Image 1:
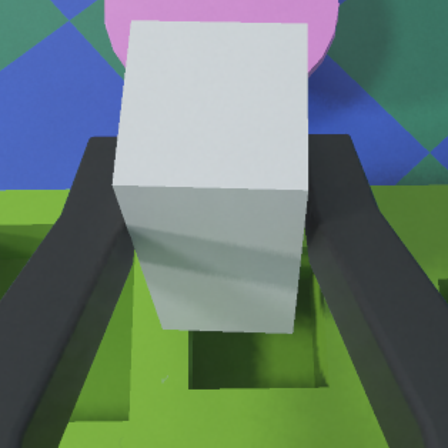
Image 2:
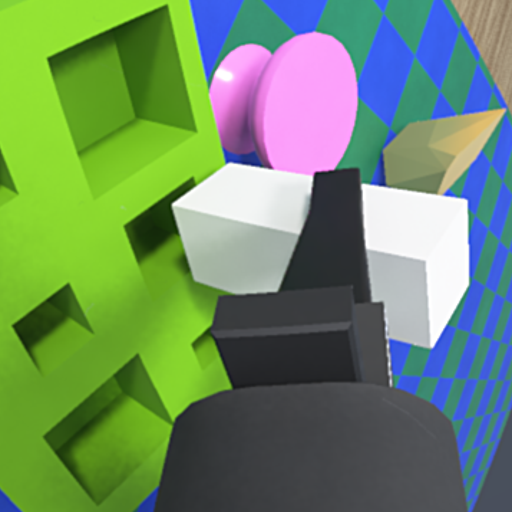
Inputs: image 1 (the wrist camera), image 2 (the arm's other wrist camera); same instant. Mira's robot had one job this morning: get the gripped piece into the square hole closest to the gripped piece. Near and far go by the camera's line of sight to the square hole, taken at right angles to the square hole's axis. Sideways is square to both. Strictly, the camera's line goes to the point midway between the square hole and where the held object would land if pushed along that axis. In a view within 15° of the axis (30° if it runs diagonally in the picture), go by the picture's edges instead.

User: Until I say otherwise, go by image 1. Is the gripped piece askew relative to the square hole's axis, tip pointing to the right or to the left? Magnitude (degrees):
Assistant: 2.0° right

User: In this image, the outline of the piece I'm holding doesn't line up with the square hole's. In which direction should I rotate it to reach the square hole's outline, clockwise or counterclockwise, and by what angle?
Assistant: Counterclockwise, 3.0°.

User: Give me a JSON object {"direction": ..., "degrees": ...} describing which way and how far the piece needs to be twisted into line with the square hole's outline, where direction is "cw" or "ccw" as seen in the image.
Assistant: {"direction": "ccw", "degrees": 3.0}

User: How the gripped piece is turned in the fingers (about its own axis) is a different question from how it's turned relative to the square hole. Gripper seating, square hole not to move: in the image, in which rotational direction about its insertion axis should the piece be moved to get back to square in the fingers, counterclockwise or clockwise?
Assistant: Counterclockwise

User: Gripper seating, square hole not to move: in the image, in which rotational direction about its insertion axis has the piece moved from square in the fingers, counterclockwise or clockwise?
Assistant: Clockwise

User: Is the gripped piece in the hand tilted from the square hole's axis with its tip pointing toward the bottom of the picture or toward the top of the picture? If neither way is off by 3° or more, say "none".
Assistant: Down

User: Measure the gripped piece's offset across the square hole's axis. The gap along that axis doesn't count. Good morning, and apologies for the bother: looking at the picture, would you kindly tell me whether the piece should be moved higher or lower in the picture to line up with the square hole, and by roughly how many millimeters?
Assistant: Lower, by 7.6 mm
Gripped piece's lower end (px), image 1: (230, 267)
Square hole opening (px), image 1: (256, 315)
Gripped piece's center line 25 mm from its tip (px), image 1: (226, 225)
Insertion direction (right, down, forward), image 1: [-0.01, 0.47, 0.88]
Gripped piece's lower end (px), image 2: (211, 221)
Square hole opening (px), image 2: (172, 239)
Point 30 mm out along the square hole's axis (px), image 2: (242, 268)
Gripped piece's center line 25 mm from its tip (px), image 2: (278, 237)
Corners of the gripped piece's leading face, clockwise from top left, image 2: (171, 204), (229, 163), (246, 235), (194, 280)
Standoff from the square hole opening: 12.2 mm
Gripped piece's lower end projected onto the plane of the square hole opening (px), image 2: (184, 211)
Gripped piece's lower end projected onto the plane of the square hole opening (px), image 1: (229, 280)

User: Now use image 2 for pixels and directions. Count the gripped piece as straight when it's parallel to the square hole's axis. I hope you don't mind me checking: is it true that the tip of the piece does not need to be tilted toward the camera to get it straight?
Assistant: Yes

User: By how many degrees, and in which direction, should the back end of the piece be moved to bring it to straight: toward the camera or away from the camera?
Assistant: 1.6°, toward the camera
